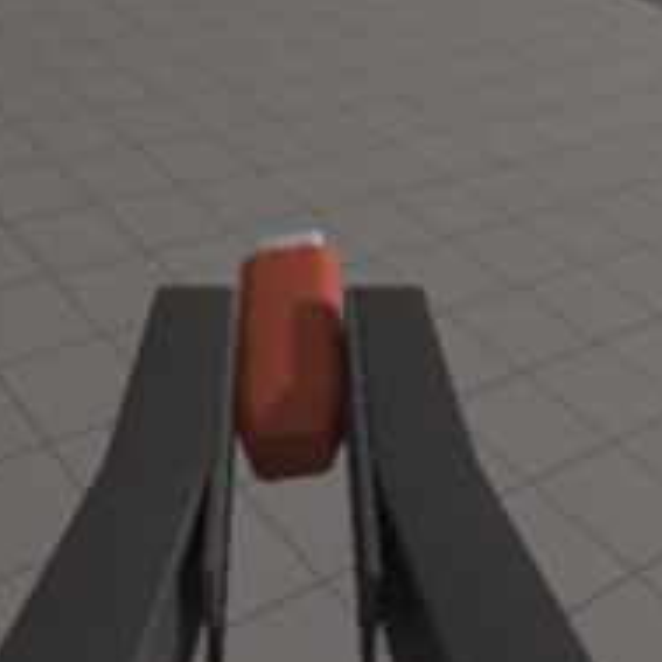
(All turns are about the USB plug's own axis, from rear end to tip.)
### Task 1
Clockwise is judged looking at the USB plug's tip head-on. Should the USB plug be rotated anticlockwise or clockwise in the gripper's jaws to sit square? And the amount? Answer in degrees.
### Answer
anticlockwise, 11°
